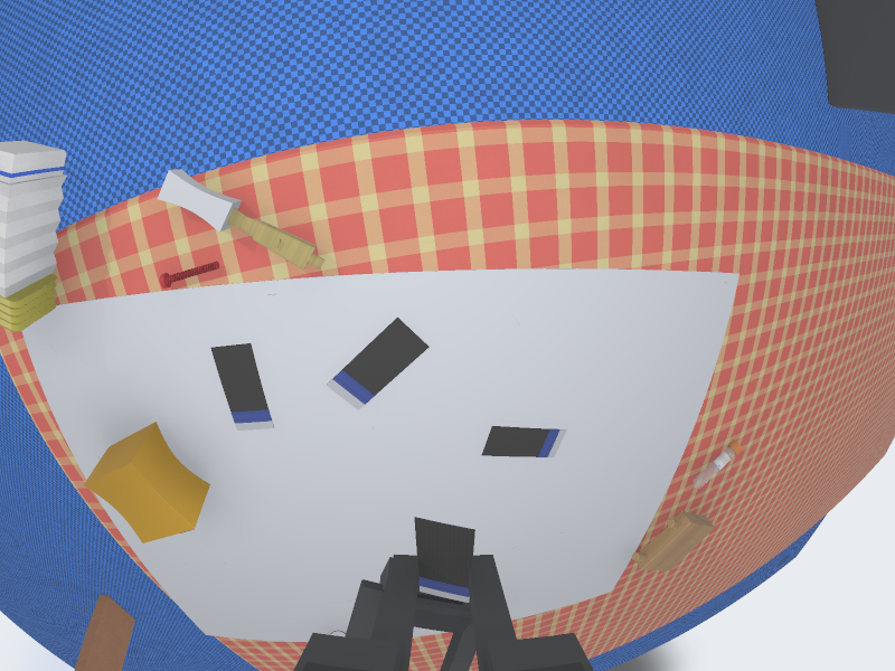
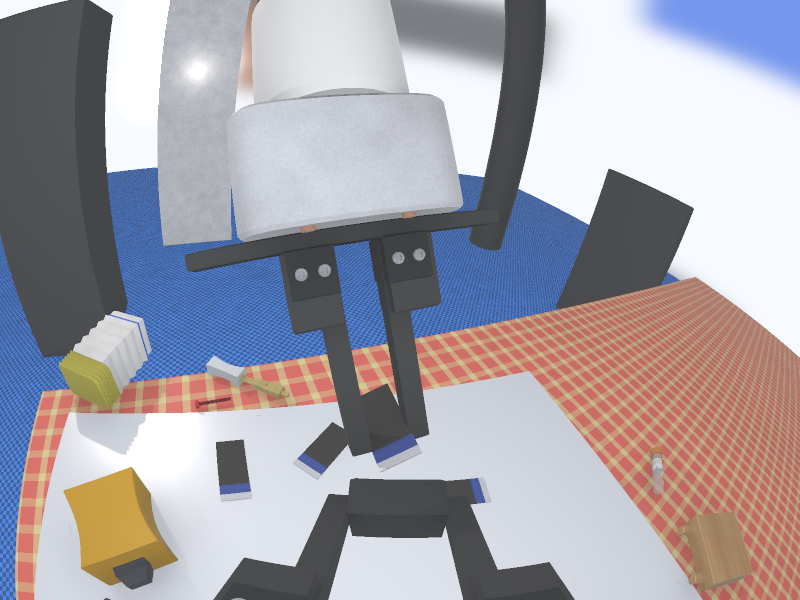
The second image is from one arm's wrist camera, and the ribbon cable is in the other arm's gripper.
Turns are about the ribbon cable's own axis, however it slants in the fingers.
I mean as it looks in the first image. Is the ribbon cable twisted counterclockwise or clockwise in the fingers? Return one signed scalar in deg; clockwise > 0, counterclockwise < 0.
16.4
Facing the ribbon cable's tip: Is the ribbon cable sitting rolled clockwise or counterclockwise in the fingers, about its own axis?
Counterclockwise
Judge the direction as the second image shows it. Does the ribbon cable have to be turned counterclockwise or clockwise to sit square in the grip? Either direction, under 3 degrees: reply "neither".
Clockwise
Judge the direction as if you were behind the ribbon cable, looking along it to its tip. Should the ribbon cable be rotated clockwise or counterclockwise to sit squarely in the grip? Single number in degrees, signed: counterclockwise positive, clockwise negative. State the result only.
16.4
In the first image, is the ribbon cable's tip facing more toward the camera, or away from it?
Away
